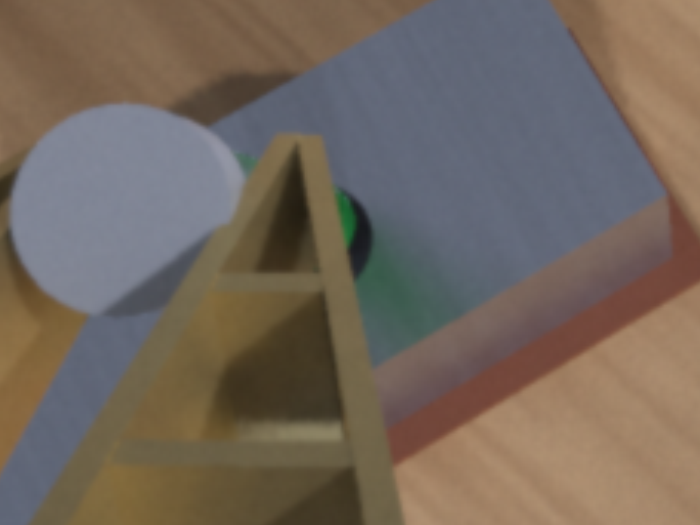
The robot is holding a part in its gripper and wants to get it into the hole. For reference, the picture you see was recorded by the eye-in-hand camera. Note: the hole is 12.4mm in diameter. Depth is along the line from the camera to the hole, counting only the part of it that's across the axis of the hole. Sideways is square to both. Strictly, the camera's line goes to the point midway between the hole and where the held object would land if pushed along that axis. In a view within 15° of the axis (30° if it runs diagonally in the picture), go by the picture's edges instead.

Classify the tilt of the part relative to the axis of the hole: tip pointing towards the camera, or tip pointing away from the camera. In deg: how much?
10 degrees away
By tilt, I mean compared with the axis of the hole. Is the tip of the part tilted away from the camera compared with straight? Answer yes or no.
yes
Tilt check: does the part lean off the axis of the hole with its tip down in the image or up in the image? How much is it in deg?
4 degrees up
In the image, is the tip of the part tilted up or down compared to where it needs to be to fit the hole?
up
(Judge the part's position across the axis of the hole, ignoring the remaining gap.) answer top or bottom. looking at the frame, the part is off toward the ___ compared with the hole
top
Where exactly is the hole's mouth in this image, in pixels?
[314, 241]
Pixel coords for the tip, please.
[307, 224]
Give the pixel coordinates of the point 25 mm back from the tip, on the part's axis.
[264, 220]
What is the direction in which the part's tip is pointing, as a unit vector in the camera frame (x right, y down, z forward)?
[-0.10, 0.10, 0.99]
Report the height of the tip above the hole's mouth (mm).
3.0
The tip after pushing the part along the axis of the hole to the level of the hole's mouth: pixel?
[315, 229]
